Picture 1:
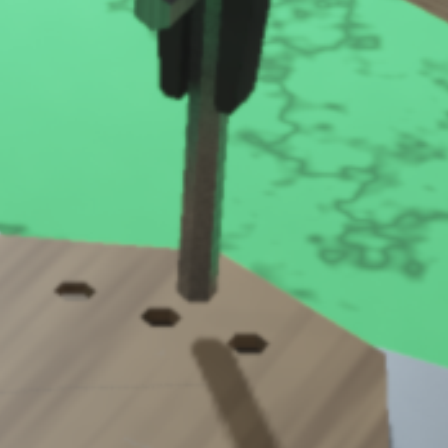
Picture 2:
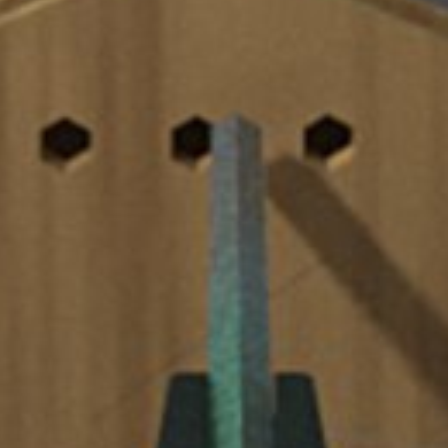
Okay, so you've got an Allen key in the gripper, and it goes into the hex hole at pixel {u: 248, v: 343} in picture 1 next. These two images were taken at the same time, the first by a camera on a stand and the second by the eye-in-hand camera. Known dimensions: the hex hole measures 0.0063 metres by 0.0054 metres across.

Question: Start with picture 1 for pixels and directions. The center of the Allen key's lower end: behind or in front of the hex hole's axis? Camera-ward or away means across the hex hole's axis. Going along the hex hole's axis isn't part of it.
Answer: Behind

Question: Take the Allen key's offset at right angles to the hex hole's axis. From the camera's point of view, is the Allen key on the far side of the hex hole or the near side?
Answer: The far side

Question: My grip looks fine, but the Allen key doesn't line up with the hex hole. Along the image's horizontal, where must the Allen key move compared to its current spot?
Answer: To the right of it.

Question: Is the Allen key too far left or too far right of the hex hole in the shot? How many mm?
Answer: Left, 8.0 mm

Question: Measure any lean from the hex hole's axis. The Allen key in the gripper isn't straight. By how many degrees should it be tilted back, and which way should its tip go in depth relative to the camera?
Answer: 3°, tip toward the camera

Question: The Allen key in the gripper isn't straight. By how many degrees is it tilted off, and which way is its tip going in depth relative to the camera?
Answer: 3°, tip away from the camera
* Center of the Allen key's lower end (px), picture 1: (196,294)
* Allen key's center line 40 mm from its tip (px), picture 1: (211,55)
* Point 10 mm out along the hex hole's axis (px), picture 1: (253,284)
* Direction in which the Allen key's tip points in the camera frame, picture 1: [-0.09, 0.83, 0.55]
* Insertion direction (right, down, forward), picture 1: [-0.11, 0.86, 0.50]
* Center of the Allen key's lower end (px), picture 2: (236,138)
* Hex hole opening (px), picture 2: (328,142)
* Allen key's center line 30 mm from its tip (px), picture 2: (239,358)
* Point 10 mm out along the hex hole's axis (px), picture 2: (334,198)
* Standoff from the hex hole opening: 3.9 mm
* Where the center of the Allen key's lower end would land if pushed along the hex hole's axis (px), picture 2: (236,118)
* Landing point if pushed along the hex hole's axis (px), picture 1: (194,316)
